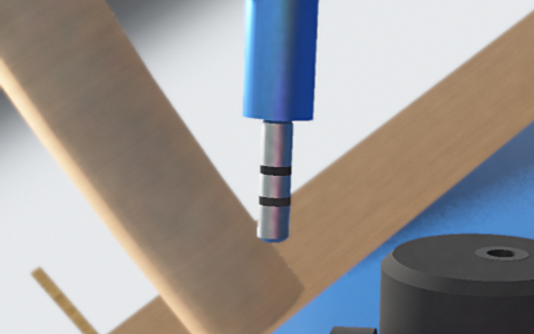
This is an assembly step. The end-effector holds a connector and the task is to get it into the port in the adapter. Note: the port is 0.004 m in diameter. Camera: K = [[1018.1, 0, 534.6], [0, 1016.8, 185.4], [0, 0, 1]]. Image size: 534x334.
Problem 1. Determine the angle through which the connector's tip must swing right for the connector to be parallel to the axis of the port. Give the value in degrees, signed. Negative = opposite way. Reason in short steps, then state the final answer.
Tip at [273, 240]
20 mm back along its center line: [280, 64]
If it were straight, that would be at [274, 64]
The difference has a component of 4.9 px right
At about 9.27 px/mm, that's 4.9 / 9.27 = 0.5 mm
Its rear end leans asin(0.5 / 20) = 1° that way, so its tip points left
Answer: 1

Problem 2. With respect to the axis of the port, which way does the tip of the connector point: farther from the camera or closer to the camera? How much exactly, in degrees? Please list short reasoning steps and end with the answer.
If it were straight, the connector would be seen about 76° from end-on
It's seen about 79° from end-on
Its rear end leans 79 - 76 = 3° farther from the camera, so its tip points closer to the camera
Answer: 3° closer

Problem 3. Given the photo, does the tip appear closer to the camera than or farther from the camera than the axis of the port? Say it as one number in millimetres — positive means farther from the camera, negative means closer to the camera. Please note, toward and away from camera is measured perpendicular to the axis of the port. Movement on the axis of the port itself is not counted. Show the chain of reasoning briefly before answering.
Tip at [273, 240], port at [501, 253]
Gap along the axis ≈ 4.0 mm
Pushed straight in, it lands at [272, 274]
Its miss has a component of 24.8 px closer to the camera
Scale that way ≈ 2.18 px/mm
Offset = 24.8 / 2.18 = 11.4 mm
Answer: -11.4

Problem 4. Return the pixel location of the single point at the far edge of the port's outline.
[500, 249]

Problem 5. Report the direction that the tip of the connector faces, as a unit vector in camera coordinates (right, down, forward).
[-0.07, 0.99, 0.13]

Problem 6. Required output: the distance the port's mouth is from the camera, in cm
13.2 cm

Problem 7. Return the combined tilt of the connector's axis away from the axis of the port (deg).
3
